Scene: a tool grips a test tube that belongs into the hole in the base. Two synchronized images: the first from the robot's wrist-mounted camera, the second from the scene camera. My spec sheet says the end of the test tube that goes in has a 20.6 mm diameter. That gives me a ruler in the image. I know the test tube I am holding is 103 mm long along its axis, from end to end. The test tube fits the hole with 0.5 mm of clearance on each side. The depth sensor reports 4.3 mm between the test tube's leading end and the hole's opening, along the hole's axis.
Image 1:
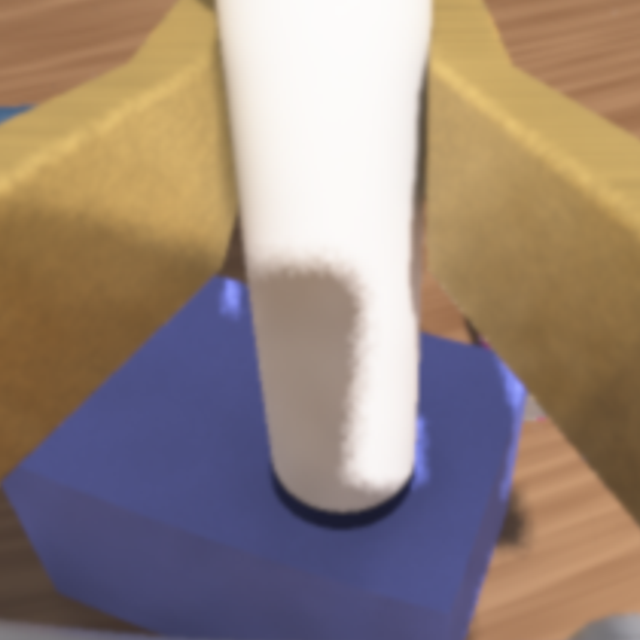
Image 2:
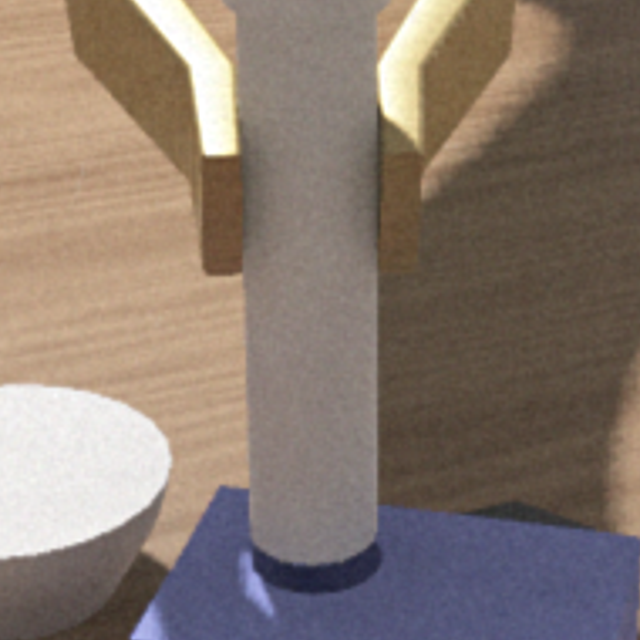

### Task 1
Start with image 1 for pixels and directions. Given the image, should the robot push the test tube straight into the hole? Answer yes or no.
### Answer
Yes. It's lined up and straight, so slide it straight in.

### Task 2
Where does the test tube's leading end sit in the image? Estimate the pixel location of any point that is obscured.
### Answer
(343, 454)

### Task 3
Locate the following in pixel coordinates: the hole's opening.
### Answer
(342, 467)

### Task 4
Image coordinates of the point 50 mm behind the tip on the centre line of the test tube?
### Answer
(332, 217)

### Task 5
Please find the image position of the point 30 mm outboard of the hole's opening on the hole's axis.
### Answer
(335, 346)

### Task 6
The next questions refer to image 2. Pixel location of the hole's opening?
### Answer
(316, 557)

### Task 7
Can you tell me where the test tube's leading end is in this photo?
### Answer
(313, 534)

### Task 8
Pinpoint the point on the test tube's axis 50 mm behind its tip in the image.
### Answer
(309, 259)

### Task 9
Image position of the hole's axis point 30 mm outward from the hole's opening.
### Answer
(314, 398)

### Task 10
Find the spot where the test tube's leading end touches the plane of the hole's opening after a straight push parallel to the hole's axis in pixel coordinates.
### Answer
(314, 556)

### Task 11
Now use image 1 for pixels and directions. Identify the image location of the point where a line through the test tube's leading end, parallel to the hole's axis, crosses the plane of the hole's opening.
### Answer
(344, 469)

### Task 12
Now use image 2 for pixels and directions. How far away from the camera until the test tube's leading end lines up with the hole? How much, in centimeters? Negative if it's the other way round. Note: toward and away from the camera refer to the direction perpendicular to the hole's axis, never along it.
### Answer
-0.03

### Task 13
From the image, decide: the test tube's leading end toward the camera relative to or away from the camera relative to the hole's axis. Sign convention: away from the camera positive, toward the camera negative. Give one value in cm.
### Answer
0.03
